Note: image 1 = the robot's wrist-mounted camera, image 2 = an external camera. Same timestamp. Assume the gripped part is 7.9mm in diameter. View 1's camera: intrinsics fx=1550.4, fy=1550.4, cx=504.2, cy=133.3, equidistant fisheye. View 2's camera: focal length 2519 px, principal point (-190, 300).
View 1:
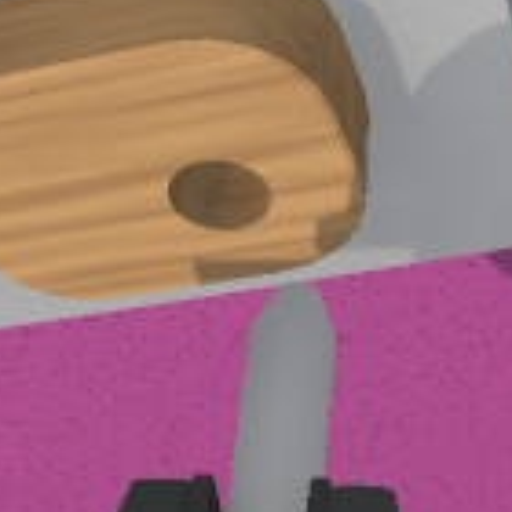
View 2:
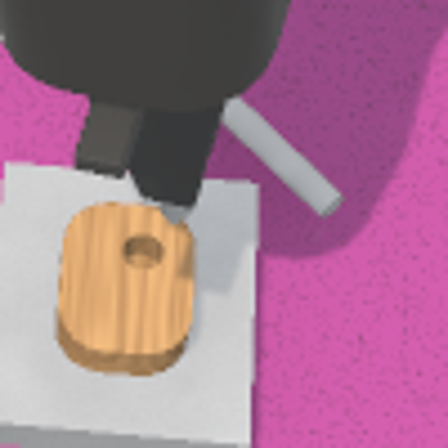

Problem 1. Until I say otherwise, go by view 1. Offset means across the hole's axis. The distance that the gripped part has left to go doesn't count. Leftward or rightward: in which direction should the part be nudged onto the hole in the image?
Leftward
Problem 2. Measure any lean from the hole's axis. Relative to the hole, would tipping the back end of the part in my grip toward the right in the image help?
Yes
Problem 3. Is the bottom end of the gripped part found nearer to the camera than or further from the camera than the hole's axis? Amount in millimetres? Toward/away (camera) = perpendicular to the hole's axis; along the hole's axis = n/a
further, 3.7 mm
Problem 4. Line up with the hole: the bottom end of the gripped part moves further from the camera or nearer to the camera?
nearer
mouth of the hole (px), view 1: (219, 196)
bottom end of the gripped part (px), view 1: (297, 296)
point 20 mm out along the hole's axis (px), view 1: (201, 369)
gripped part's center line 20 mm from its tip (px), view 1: (276, 480)
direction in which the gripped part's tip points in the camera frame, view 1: [0.01, -0.72, 0.69]
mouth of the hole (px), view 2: (143, 251)
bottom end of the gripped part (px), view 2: (174, 215)
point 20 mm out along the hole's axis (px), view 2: (150, 211)
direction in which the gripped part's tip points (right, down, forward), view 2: [0.04, 0.43, 0.90]
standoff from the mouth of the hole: 8.2 mm
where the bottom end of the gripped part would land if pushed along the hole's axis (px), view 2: (170, 232)
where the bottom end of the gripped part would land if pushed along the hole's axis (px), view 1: (302, 228)
